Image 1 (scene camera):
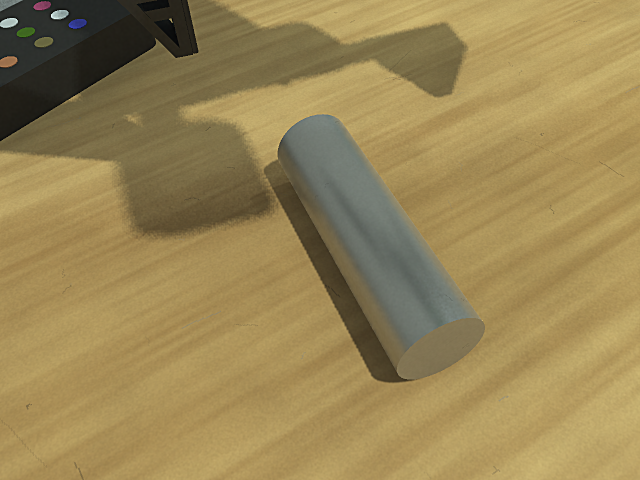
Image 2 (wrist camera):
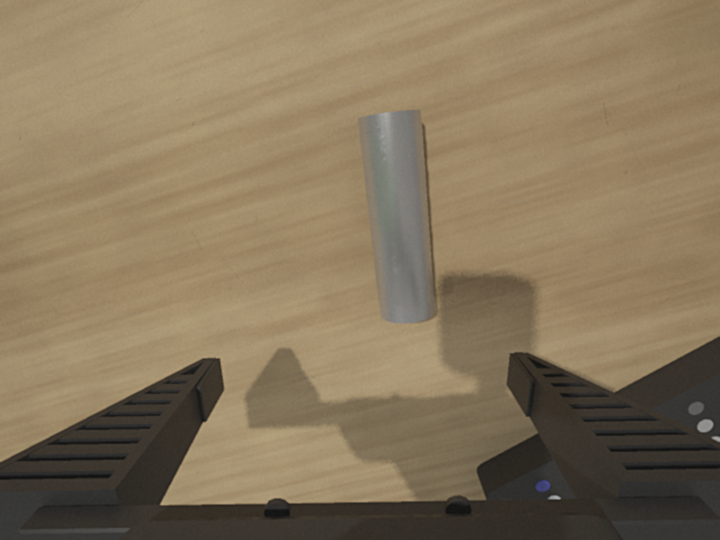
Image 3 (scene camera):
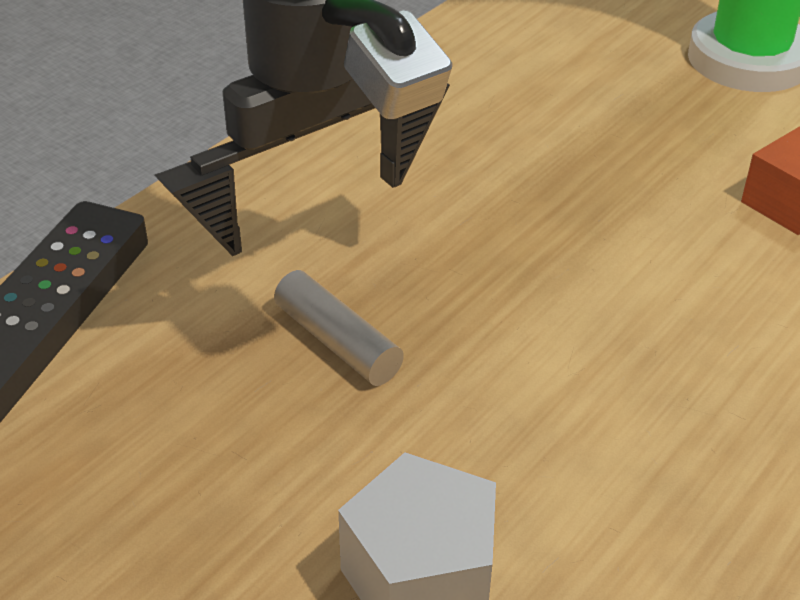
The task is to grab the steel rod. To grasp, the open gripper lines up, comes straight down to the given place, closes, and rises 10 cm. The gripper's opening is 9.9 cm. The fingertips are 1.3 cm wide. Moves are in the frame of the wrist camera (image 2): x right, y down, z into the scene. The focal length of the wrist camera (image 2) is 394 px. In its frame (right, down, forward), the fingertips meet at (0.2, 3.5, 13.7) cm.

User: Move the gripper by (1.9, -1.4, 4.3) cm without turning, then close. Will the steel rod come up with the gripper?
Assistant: Yes
